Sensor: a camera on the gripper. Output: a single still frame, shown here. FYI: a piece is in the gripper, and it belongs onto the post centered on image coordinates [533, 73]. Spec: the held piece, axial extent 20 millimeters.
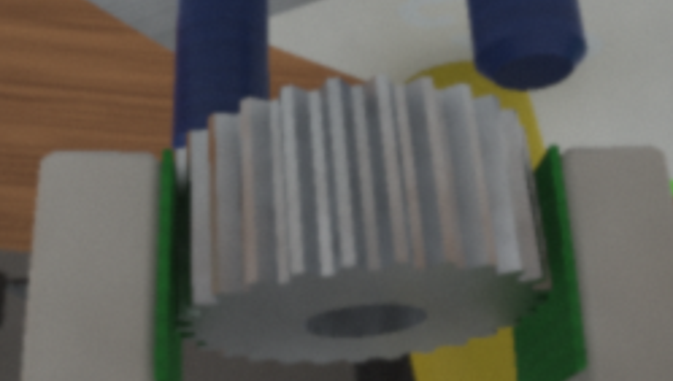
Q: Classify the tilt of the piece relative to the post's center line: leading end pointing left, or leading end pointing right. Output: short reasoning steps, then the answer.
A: Leading end at (350, 162)
10 mm back along its center line: (357, 241)
If it were straight, that would be at (354, 242)
The difference has a component of 4.1 px right
At about 8.68 px/mm, that's 4.1 / 8.68 = 0.5 mm
Its tail end leans asin(0.5 / 10) = 3° that way, so its leading end points left
=> Left
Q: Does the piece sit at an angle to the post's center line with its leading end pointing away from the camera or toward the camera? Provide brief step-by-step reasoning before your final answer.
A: Leading end at (350, 162)
10 mm back along its center line: (357, 241)
If it were straight, that would be at (354, 242)
The difference has a component of 1.2 px toward the camera
At about 2.59 px/mm, that's 1.2 / 2.59 = 0.5 mm
Its tail end leans asin(0.5 / 10) = 3° that way, so its leading end points away from the camera
=> Away
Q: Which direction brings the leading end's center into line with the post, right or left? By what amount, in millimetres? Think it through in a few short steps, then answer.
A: Leading end at (350, 162), post at (533, 73)
Gap along the axis ≈ 7.0 mm
Pushed straight on, it lands at (348, 108)
Its miss has a component of 188.1 px left
Scale that way ≈ 8.39 px/mm
Offset = 188.1 / 8.39 = 22.4 mm
=> 22.4 mm right
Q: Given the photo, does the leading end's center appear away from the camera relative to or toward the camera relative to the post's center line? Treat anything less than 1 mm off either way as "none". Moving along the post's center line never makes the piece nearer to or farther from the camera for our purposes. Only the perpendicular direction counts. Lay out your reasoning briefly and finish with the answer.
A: Leading end at (350, 162), post at (533, 73)
Gap along the axis ≈ 7.0 mm
Pushed straight on, it lands at (348, 108)
Its miss has a component of 15.9 px away from the camera
Scale that way ≈ 3.54 px/mm
Offset = 15.9 / 3.54 = 4.5 mm
=> Away
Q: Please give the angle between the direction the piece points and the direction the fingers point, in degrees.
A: 2
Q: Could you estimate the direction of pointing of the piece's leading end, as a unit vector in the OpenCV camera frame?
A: [-0.04, -0.84, 0.54]
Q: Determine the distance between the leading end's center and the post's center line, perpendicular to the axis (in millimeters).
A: 22.9
